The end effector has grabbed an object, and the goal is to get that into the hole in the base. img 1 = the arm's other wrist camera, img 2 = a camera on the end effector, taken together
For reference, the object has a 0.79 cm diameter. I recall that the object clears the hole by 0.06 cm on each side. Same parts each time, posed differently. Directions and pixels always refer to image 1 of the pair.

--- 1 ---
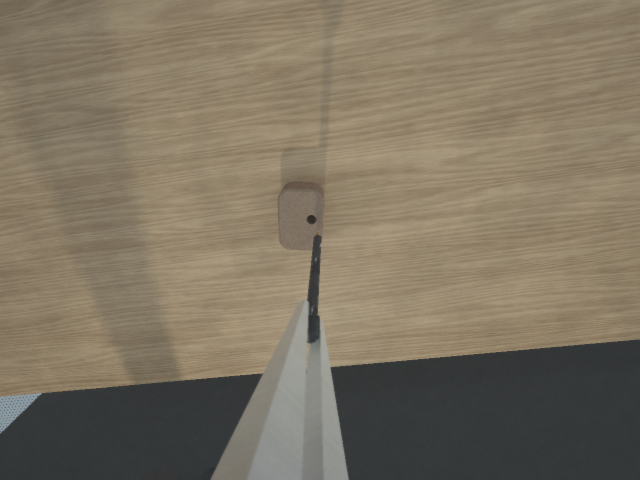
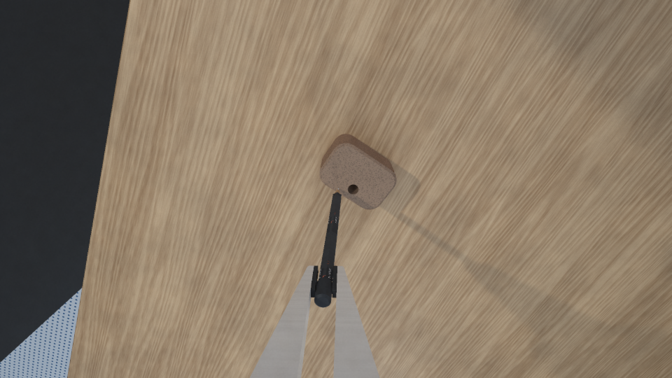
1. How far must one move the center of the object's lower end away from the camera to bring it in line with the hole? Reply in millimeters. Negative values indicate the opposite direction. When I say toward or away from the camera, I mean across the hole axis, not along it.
-10

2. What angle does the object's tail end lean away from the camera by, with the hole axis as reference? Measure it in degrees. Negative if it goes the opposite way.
2
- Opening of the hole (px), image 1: [311, 219]
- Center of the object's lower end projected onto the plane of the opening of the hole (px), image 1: [318, 230]
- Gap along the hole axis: 0 mm

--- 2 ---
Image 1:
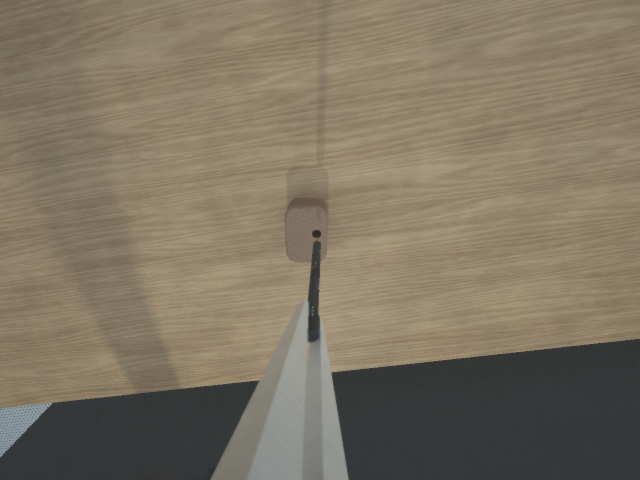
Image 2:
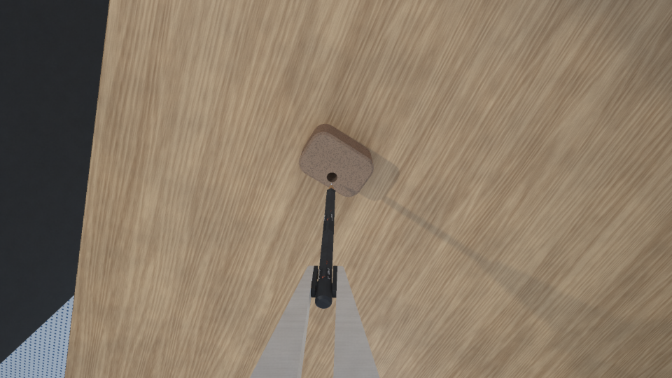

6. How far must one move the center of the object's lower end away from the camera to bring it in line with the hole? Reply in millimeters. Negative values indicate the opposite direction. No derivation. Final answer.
1

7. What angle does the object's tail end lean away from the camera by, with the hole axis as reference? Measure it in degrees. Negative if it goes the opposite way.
-1
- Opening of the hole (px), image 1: [316, 234]
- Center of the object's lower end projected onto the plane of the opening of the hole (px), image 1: [317, 233]
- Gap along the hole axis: 11 mm

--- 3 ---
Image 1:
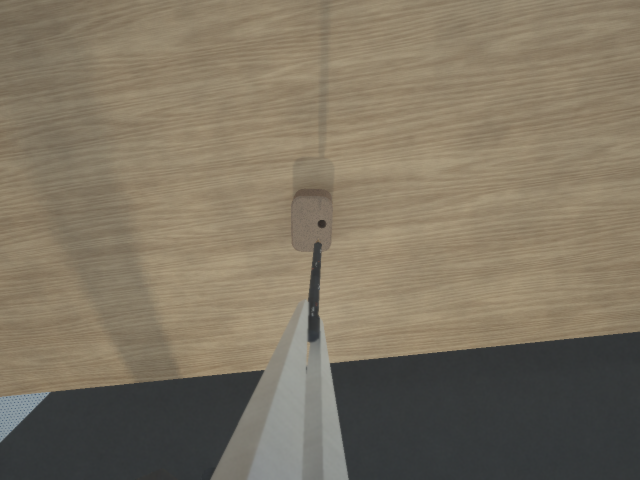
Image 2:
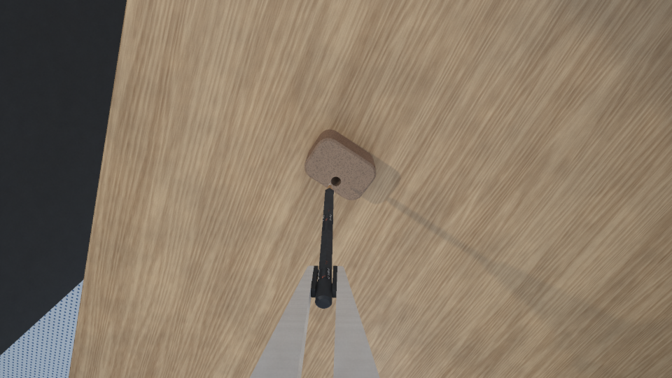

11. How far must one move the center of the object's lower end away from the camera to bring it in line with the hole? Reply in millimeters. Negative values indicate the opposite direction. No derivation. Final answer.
-8

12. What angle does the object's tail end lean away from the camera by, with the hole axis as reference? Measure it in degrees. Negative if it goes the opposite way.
-1
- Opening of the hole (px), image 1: [321, 224]
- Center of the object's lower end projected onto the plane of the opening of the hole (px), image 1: [318, 230]
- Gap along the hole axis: 22 mm

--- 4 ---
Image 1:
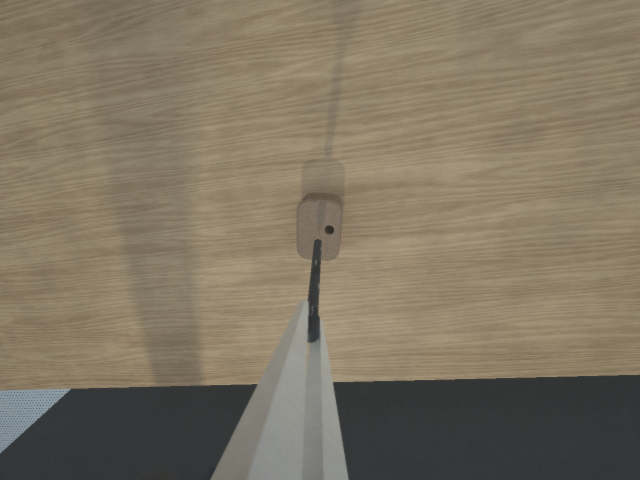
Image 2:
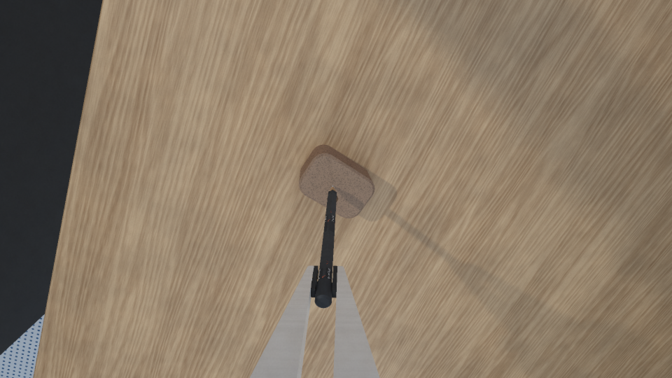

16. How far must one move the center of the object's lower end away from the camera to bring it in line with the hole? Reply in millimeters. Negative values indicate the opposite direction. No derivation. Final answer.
-8

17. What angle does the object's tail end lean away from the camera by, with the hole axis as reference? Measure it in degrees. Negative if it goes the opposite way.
2
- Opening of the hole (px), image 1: [329, 230]
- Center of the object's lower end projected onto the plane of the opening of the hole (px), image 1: [318, 235]
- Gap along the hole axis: 0 mm
